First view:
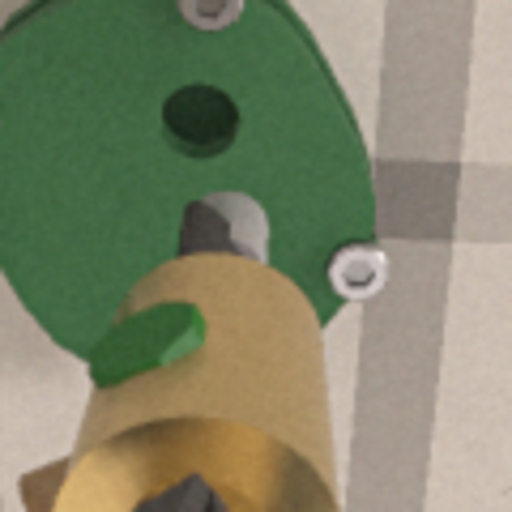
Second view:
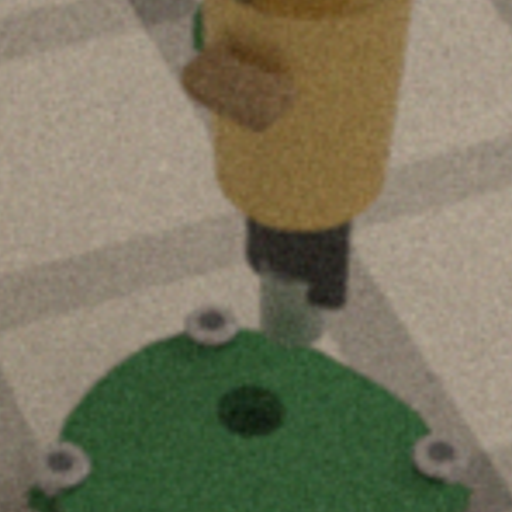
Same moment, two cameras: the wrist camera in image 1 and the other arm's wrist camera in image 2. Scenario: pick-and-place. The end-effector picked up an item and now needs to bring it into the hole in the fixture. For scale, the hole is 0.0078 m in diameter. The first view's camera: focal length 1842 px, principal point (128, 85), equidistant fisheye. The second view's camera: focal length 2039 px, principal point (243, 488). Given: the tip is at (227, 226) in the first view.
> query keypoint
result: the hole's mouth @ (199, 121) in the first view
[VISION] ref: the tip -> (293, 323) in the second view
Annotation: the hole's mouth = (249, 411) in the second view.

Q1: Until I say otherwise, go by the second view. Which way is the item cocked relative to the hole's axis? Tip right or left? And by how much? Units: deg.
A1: 1 degree right
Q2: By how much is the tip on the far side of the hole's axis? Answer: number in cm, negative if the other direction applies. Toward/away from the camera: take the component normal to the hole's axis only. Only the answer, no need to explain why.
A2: -0.2
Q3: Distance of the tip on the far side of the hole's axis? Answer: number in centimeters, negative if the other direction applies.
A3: -0.2
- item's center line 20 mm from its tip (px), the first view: (216, 337)
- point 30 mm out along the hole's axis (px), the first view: (187, 259)
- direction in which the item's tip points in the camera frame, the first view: [0.09, -0.37, 0.93]
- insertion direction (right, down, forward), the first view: [0.07, -0.35, 0.93]
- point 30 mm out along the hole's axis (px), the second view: (257, 209)
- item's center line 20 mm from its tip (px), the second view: (299, 182)
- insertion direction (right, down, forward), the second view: [-0.02, 0.63, 0.77]
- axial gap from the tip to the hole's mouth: 1.6 cm
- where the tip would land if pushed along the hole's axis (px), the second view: (288, 424)
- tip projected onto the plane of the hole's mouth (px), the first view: (230, 156)
